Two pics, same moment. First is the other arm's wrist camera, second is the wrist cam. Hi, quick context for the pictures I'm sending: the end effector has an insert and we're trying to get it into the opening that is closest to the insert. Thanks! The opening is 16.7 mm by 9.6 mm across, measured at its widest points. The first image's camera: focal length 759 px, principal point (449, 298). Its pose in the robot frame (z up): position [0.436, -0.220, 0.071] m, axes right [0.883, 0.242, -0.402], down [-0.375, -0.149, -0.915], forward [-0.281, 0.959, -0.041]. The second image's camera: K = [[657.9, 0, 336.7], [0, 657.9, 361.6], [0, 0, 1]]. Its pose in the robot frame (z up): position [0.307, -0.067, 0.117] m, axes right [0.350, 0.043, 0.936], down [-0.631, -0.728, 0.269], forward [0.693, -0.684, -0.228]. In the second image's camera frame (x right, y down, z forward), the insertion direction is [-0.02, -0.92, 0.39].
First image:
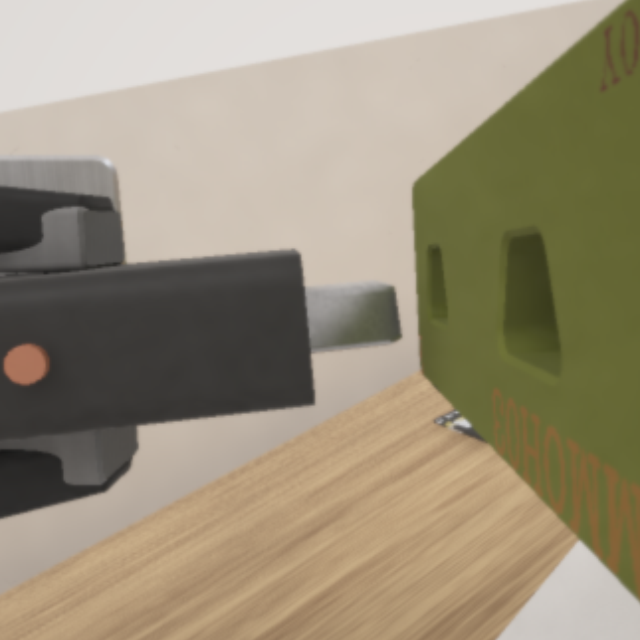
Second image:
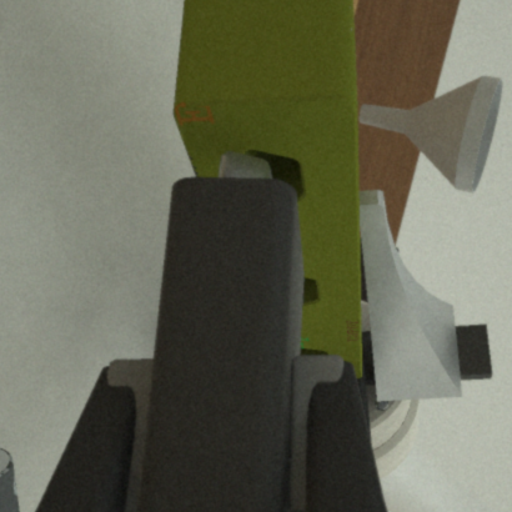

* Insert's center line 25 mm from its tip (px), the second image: (240, 309)
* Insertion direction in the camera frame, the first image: [0.98, -0.05, 0.17]
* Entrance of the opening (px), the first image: (435, 285)
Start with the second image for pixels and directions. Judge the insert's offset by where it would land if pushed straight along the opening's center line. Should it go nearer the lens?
No
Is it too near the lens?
Yes
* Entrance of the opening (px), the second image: (275, 181)
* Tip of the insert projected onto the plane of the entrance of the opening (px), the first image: (427, 307)
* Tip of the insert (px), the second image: (250, 175)
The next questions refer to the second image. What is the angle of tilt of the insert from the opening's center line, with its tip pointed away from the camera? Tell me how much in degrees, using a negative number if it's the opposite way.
-3
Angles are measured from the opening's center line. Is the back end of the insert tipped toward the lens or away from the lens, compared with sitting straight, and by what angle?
Away from the lens, 3°
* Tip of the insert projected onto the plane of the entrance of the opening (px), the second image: (251, 152)
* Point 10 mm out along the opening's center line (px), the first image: (356, 289)
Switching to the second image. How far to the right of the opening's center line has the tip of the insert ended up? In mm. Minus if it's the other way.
-4.5
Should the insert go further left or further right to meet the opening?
right
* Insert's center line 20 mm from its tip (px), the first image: (243, 324)
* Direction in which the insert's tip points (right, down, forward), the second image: [0.02, -0.94, 0.34]
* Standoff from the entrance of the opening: 4.9 mm
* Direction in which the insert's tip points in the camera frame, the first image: [0.97, -0.10, 0.22]
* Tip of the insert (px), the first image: (392, 308)
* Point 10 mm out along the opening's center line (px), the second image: (274, 227)
